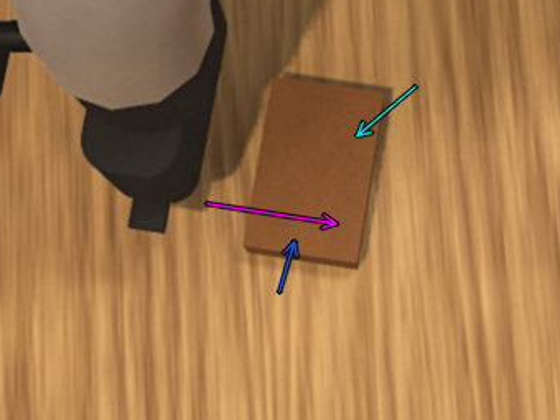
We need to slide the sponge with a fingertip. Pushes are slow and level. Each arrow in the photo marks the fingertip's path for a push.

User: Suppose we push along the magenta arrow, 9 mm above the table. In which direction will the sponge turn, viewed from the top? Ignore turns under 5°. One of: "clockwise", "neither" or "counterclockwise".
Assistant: counterclockwise

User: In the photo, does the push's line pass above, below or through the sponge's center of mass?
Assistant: Below it

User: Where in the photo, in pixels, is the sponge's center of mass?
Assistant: (315, 173)

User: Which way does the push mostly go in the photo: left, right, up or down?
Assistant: right

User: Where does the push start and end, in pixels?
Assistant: From (206, 203) to (336, 223)
